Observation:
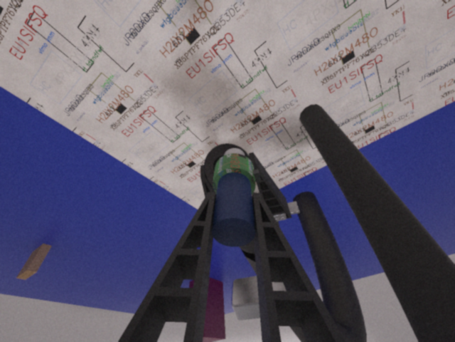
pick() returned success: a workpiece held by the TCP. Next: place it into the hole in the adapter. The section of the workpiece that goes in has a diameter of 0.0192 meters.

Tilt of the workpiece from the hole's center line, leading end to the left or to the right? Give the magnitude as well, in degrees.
left, 5°

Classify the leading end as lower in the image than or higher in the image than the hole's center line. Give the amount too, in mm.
higher, 9.0 mm

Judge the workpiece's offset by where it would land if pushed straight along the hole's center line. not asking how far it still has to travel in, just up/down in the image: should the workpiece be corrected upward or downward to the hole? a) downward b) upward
a

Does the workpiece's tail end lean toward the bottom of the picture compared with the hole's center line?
yes

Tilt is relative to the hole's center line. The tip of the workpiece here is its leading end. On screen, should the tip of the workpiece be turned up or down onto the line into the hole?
down

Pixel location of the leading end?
x=234, y=157

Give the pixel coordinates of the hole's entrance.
x=223, y=166

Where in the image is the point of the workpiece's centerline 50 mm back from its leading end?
x=234, y=193

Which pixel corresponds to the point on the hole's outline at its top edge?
x=223, y=155

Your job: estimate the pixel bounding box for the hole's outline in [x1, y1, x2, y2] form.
[213, 155, 234, 176]

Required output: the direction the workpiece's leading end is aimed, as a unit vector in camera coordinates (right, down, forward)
[0.03, -0.55, 0.83]

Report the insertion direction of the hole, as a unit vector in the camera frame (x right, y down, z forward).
[0.14, -0.09, 0.99]

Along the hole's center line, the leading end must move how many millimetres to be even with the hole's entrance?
Unclear from nearly end-on: roughly 0 to 19 mm. A look from the side would settle it.

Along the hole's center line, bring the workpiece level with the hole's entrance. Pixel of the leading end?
x=235, y=157

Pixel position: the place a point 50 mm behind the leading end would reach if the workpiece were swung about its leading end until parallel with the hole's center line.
x=225, y=159

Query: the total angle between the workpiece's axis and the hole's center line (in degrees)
29°
